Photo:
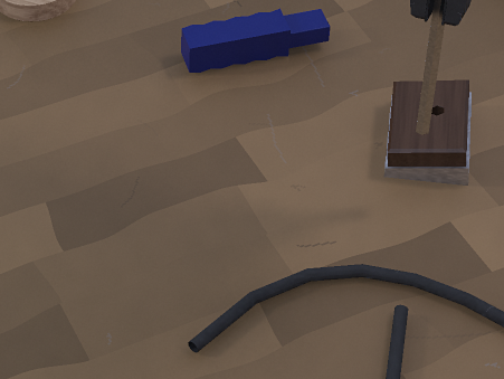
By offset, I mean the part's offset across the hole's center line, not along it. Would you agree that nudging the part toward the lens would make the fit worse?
Yes
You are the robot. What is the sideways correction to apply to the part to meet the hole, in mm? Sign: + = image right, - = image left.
+4.7 mm
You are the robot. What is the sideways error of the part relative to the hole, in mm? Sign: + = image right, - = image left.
-4.7 mm
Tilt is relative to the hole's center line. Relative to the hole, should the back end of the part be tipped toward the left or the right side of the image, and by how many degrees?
Toward the left side, 8 degrees
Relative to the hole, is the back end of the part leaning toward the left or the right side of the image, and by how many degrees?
Toward the right side, 8 degrees
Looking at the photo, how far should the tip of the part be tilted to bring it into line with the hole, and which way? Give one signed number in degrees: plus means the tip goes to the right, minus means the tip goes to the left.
8°
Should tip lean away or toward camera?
away
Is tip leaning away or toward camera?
toward
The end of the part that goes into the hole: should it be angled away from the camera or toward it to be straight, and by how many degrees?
Away from the camera, 6°
